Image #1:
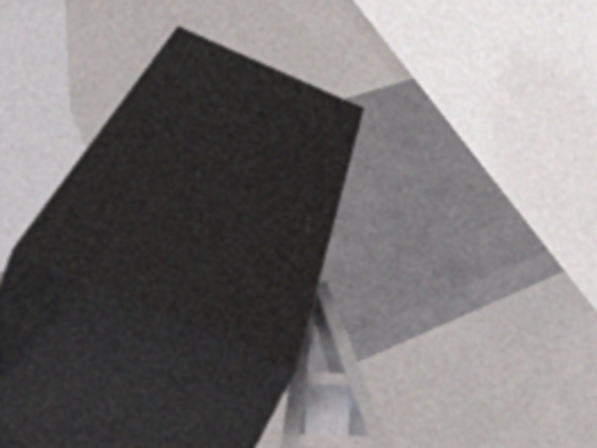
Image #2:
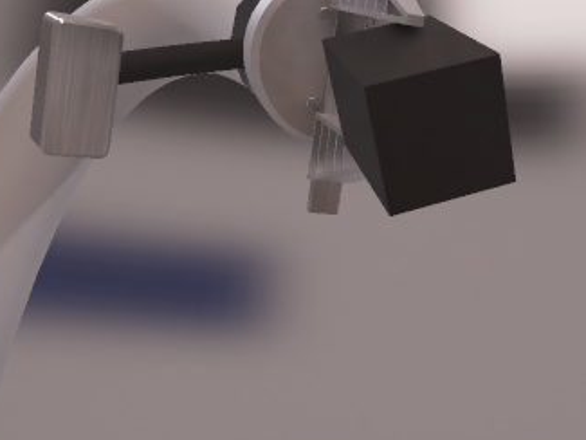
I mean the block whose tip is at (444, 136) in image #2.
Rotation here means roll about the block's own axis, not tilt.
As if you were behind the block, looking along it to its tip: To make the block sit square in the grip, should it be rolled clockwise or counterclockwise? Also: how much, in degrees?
counterclockwise, 21°

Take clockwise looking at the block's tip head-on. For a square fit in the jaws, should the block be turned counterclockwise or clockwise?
clockwise

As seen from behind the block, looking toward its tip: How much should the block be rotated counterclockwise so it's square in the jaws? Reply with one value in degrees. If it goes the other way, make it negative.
21
